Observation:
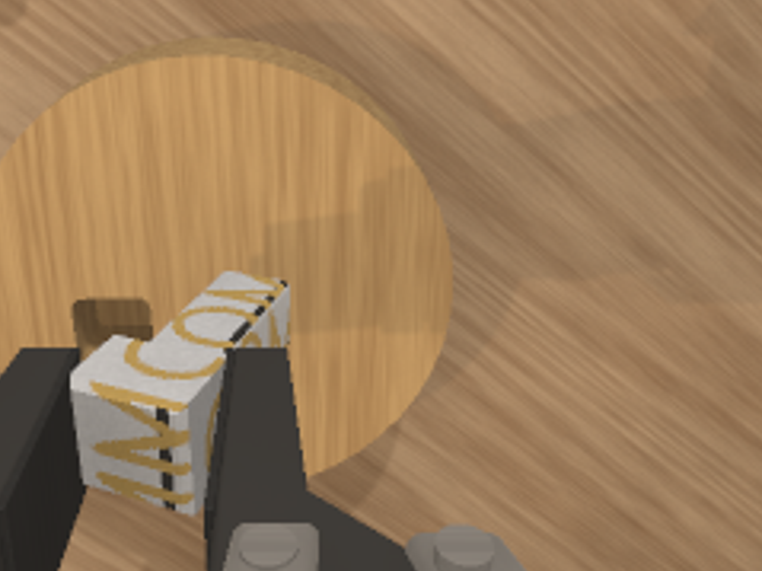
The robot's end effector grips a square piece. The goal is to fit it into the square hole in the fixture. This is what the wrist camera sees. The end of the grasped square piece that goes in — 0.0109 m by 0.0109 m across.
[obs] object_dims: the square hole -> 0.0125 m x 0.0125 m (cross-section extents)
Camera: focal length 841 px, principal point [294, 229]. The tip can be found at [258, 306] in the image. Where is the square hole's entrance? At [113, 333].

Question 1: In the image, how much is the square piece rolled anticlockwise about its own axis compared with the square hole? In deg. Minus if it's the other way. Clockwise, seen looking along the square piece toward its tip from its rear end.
-2
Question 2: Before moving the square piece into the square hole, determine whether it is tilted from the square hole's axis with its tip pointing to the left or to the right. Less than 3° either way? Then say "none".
right
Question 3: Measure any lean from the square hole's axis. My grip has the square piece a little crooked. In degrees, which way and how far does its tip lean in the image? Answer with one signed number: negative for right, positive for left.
-20°
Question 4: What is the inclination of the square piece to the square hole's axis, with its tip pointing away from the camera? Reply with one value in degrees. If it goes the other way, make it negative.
-8
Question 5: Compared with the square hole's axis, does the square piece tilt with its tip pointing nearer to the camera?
yes
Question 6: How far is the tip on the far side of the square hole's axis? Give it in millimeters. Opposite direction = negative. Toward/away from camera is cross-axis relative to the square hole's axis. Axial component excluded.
-13.6
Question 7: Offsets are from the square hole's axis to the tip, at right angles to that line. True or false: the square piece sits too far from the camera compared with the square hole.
False
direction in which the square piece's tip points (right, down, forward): [0.37, -0.37, 0.85]
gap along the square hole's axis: 5.6 mm
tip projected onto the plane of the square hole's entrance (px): [259, 290]
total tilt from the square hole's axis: 22°
